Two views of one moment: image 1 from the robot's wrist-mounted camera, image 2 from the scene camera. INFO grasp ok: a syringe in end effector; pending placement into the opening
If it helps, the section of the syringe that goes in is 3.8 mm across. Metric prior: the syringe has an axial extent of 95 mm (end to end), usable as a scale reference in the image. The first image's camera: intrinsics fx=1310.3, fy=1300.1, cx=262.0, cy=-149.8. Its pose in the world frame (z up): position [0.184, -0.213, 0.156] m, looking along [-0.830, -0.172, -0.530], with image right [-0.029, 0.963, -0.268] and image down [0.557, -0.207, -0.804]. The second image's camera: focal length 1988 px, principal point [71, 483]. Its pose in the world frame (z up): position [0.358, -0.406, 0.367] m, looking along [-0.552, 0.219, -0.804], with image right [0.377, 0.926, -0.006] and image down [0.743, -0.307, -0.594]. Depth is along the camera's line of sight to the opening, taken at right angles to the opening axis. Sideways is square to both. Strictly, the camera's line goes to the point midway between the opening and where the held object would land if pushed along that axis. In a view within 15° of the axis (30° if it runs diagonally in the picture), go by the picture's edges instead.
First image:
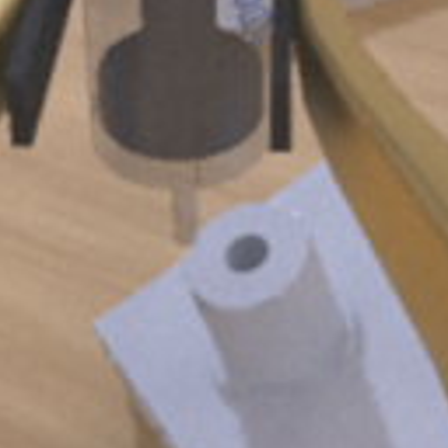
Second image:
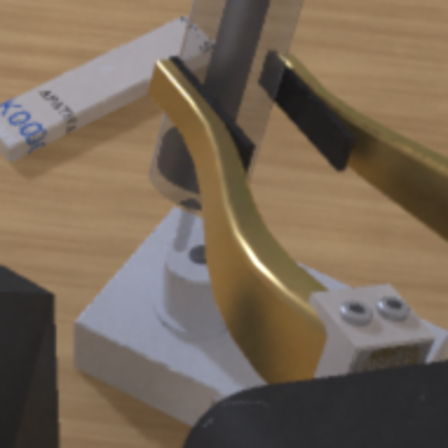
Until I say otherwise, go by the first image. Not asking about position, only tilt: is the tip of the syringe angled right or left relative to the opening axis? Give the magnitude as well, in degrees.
Left, 17.2°
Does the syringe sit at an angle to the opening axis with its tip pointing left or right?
Left
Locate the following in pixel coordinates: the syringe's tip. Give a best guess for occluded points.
[185, 238]
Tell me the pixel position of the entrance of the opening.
[246, 253]
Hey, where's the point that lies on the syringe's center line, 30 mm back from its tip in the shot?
[180, 52]
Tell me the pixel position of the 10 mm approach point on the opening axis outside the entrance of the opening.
[225, 204]
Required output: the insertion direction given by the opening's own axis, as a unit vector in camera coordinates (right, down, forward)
[0.27, 0.80, 0.53]
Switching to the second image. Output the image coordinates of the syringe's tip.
[179, 248]
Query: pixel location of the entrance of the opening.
[202, 255]
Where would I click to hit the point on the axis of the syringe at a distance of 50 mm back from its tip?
[231, 61]
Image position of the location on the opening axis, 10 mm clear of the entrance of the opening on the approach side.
[204, 225]
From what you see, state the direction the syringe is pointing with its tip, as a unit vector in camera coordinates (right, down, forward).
[-0.19, 0.74, 0.64]
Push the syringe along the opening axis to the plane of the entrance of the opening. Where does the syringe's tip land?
[178, 266]
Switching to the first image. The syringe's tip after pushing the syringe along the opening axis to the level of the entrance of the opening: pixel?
[199, 267]
